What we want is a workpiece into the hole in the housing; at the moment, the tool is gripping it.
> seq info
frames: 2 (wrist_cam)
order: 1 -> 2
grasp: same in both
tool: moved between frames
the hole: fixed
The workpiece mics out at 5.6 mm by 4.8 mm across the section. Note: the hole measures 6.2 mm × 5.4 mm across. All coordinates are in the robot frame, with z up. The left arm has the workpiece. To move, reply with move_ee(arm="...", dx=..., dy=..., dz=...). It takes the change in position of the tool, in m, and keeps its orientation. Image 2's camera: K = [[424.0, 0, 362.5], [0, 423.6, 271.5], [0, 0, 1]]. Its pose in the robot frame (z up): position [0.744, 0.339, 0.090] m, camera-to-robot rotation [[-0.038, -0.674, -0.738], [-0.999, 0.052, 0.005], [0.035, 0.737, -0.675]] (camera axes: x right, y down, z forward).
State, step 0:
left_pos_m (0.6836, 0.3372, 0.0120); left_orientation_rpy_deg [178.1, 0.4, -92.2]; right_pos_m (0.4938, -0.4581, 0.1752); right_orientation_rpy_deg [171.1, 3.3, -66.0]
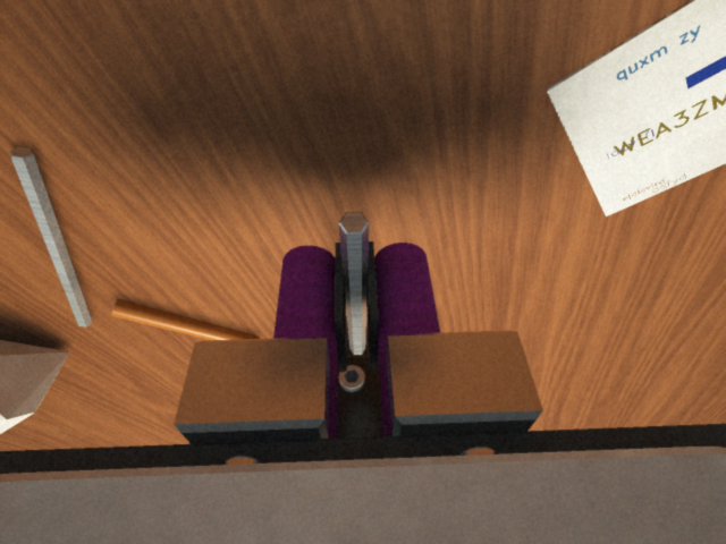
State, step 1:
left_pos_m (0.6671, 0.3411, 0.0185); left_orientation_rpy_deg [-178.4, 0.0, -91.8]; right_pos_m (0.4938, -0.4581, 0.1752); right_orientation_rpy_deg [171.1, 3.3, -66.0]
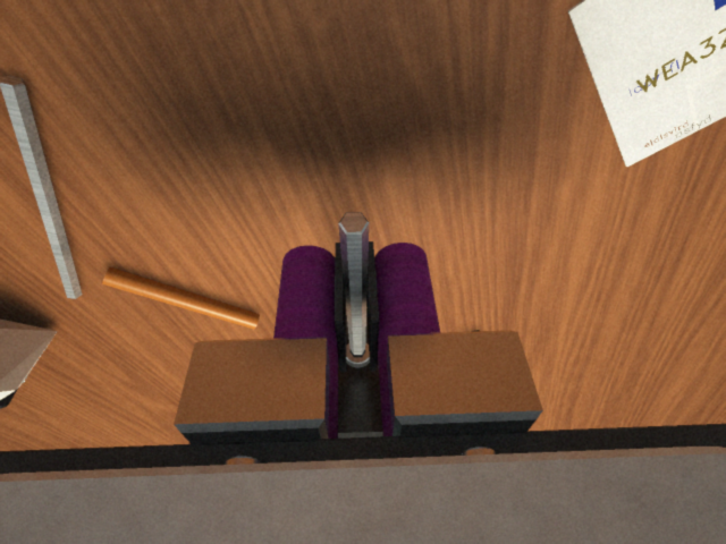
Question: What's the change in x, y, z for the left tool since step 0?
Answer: (-0.0165, 0.0039, 0.0065)
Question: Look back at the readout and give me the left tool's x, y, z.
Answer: (0.6671, 0.3411, 0.0185)
